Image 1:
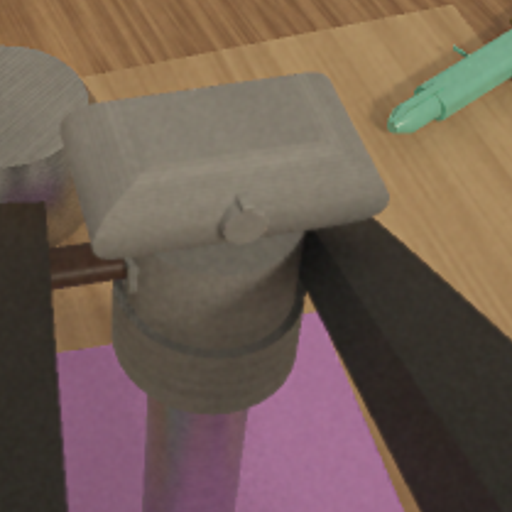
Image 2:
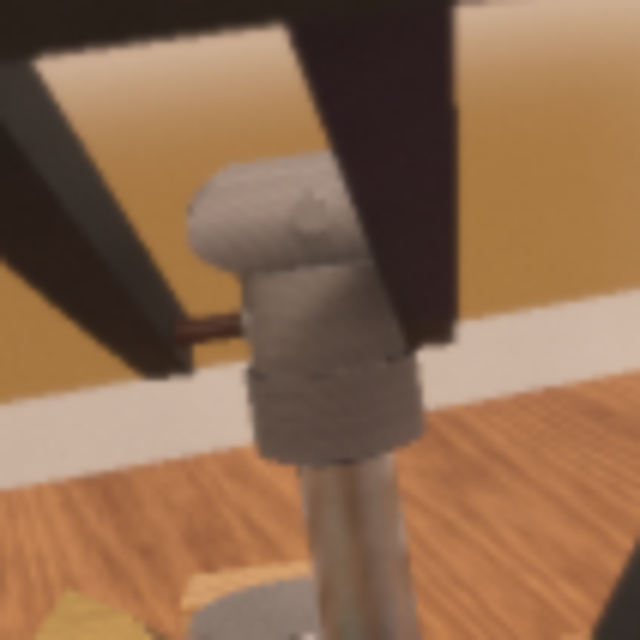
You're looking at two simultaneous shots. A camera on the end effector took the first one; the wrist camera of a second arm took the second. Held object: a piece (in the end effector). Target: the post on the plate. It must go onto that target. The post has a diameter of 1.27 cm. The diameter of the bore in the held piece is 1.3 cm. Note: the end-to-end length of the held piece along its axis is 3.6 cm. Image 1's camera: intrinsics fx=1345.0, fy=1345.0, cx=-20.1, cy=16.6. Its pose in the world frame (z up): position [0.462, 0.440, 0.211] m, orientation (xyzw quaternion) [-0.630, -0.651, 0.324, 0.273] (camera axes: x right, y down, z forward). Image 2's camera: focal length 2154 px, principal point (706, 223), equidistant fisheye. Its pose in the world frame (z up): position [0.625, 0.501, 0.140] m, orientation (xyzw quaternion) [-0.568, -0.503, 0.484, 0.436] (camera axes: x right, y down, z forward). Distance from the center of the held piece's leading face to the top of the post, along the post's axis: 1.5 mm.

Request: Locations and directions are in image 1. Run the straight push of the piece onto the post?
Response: Yes. It's lined up and straight, so guide it straight on.
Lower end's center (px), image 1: (203, 336)
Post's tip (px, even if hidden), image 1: (202, 344)
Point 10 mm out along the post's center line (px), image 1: (207, 291)
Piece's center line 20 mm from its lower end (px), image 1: (212, 225)
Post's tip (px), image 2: (343, 452)
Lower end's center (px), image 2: (342, 441)
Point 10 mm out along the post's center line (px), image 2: (332, 376)
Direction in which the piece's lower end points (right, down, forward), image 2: [0.11, 0.98, 0.15]
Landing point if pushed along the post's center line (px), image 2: (343, 452)
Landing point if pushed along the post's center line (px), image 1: (202, 344)
